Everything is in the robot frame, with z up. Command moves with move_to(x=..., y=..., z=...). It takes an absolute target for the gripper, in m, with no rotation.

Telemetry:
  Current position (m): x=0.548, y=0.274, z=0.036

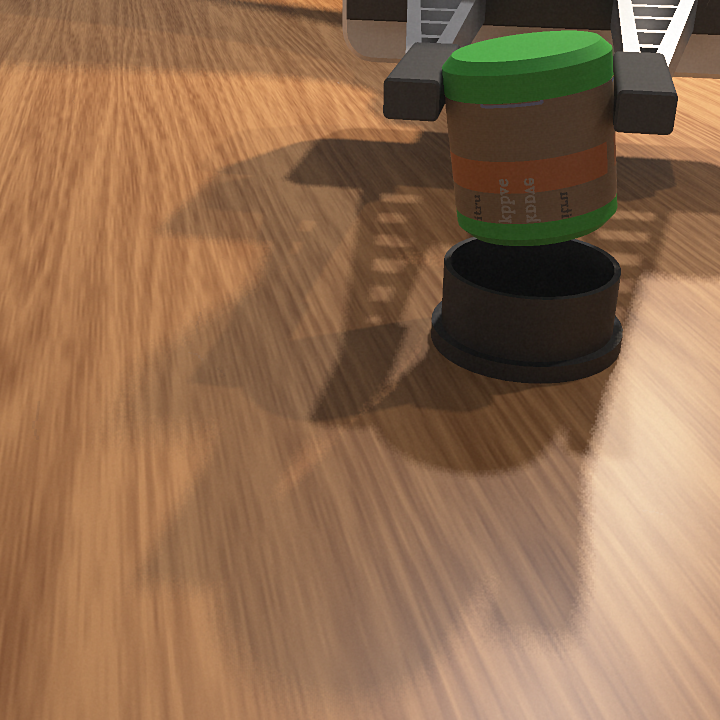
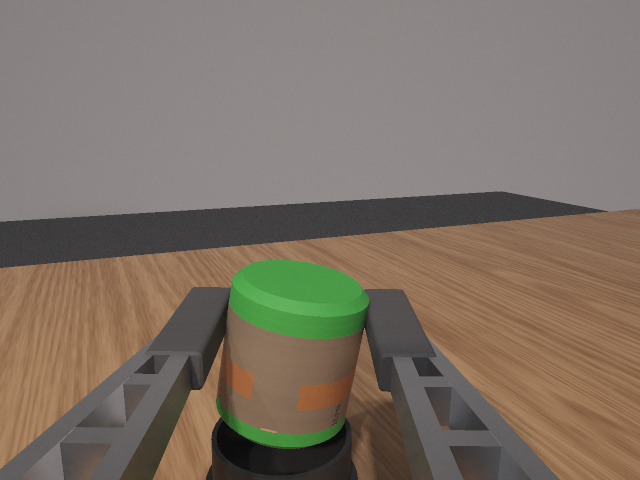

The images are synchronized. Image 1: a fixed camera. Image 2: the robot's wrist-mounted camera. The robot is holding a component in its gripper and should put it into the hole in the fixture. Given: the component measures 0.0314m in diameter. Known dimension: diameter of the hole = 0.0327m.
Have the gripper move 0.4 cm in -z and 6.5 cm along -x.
move_to(x=0.483, y=0.274, z=0.032)
